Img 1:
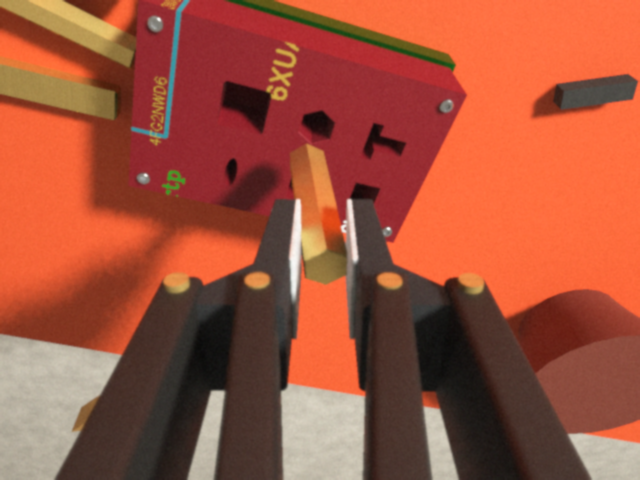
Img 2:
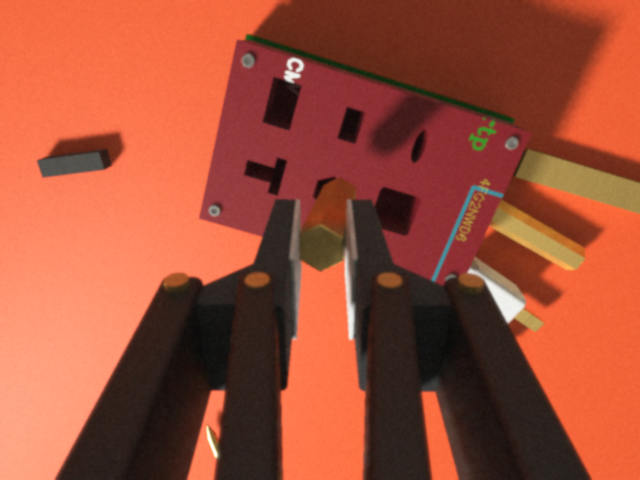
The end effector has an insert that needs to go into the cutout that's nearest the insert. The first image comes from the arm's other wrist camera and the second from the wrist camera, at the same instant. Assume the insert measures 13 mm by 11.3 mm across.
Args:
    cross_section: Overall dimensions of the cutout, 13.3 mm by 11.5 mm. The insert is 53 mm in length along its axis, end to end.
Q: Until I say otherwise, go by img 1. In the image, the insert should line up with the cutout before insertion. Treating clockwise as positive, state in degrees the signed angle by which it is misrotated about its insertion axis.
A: -16°
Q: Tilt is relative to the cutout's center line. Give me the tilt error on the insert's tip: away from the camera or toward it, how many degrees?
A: Toward the camera, 2°
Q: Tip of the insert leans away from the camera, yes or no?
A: No
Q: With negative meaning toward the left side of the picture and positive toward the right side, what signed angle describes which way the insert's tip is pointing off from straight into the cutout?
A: -5°
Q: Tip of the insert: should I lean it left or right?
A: Right.
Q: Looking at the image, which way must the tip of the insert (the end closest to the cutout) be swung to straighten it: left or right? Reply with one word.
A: right
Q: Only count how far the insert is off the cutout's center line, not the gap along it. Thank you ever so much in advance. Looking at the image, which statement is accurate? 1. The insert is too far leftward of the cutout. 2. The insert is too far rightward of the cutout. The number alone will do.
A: 1
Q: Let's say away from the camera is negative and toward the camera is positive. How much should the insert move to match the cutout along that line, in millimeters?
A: +4.0 mm
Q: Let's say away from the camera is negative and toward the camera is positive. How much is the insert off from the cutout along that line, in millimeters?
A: -4.0 mm
